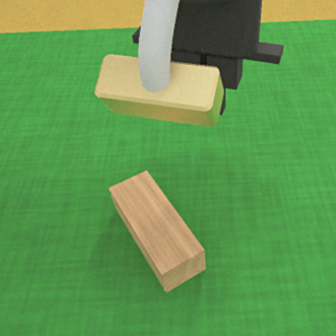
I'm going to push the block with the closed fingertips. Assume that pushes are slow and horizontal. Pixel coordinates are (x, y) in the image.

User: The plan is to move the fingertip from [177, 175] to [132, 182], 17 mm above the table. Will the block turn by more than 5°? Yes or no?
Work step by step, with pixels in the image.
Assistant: In the image, it goes mostly left.
The center of mass is at [155, 227]. Projected to the push's height, it's at [154, 223].
The push's line passes above the center of mass.
Pushing left, above the center of mass, turns it counterclockwise.
Answer: Yes
